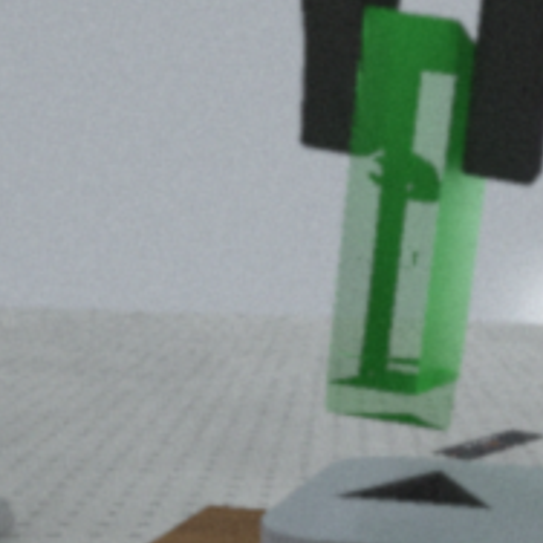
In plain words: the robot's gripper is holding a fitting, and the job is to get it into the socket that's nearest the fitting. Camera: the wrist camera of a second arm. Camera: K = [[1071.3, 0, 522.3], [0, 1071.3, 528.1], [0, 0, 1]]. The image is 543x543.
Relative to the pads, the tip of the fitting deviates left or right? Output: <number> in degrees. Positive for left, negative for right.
-2

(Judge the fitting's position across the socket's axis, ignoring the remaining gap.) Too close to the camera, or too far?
Too far.

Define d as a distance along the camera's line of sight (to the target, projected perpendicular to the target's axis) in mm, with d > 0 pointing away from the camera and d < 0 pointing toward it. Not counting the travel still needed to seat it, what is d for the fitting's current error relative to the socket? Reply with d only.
5.4

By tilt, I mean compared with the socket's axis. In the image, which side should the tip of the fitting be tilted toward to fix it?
Right

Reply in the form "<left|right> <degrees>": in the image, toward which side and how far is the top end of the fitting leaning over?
right 6

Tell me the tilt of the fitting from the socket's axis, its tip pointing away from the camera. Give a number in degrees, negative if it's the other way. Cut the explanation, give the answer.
-4

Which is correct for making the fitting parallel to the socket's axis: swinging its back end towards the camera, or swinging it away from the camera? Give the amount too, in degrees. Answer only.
towards, 4 degrees
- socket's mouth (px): (421, 490)
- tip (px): (395, 418)
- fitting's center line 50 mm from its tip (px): (435, 83)
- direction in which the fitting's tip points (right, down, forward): [-0.14, 0.97, 0.21]
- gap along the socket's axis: 0.0102 m
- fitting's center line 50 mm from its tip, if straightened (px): (399, 75)
